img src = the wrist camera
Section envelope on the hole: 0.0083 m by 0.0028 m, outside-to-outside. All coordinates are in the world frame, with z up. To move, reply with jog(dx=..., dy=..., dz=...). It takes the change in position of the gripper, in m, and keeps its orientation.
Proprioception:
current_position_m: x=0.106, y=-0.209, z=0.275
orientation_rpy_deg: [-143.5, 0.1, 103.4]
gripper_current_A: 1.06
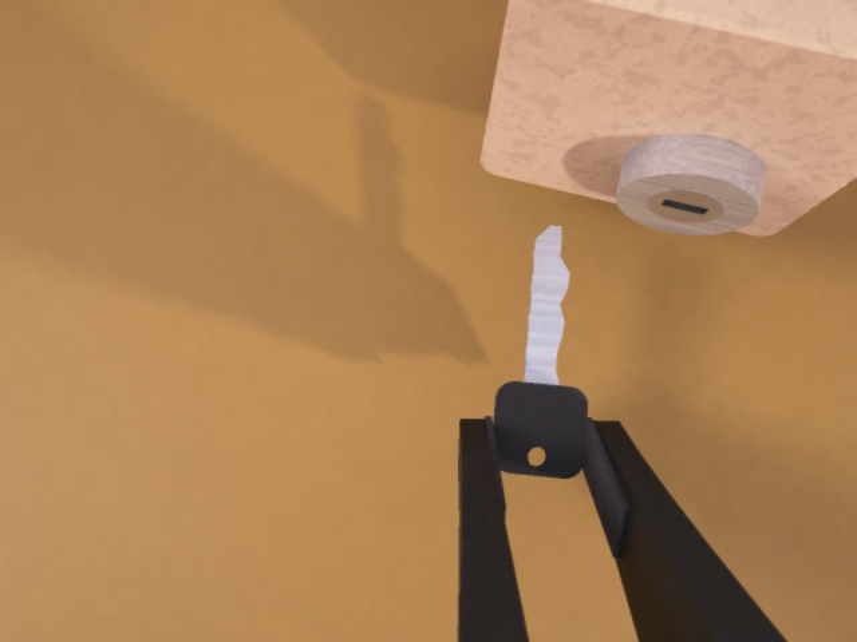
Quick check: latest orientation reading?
[-143.5, 0.1, 103.4]

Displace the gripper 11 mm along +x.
jog(dx=0.011, dy=0.000, dz=0.000)
